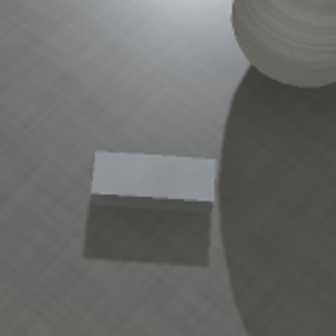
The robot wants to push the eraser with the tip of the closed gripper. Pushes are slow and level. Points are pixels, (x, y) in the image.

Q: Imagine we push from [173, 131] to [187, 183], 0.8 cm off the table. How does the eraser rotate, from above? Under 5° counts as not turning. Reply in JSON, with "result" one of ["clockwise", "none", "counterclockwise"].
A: {"result": "clockwise"}
